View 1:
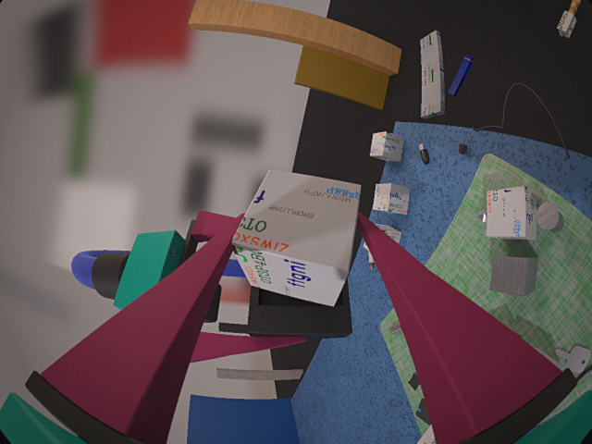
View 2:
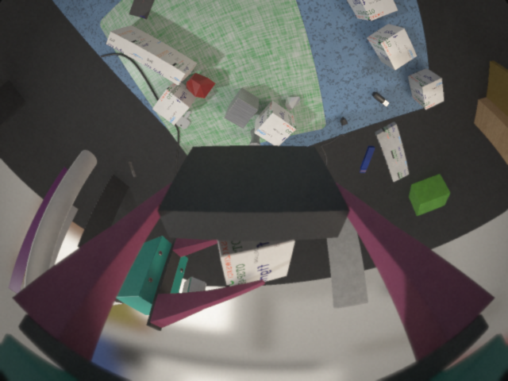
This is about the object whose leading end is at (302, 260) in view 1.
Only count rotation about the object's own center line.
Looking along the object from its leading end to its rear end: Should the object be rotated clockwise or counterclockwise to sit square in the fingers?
Clockwise
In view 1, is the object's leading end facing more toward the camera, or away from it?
Away
